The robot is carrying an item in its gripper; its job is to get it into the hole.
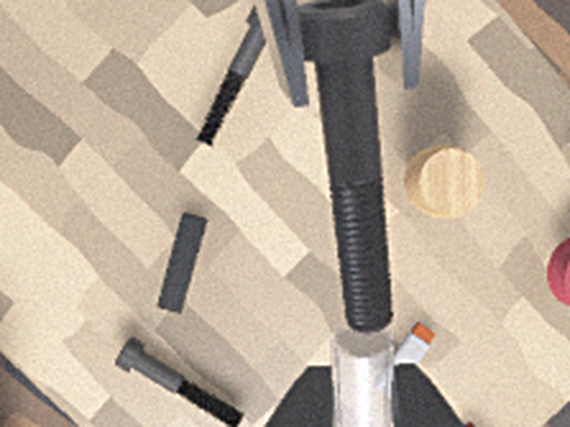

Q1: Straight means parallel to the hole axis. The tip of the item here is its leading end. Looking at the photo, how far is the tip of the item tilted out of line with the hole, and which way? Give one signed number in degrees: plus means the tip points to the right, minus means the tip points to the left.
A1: 4.0°
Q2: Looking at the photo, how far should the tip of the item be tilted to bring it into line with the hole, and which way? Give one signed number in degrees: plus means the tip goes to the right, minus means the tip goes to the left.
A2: -4.0°
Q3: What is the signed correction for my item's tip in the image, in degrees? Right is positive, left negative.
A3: -4.0°
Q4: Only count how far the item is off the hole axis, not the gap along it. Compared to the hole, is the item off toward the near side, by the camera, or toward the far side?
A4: Toward the far side, 4.8 mm.
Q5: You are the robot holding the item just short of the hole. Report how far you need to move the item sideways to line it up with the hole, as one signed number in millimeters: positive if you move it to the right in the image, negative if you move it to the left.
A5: -2.1 mm
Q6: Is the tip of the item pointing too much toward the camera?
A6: No
